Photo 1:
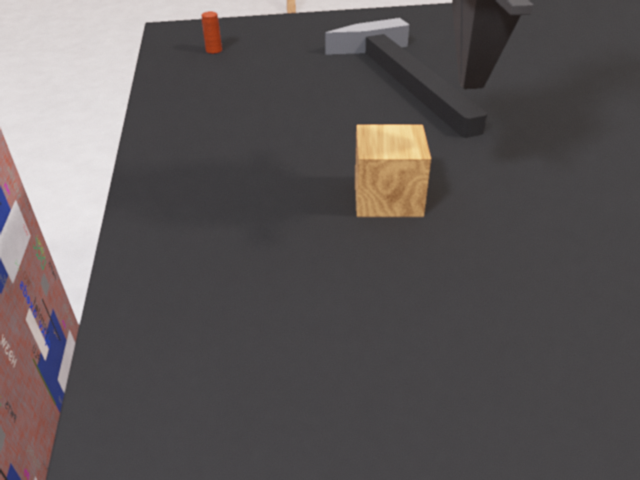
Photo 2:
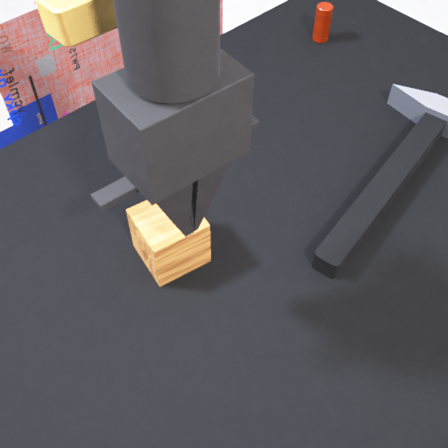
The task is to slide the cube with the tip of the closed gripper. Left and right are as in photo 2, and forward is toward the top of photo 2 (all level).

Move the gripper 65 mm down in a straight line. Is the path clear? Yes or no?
Yes
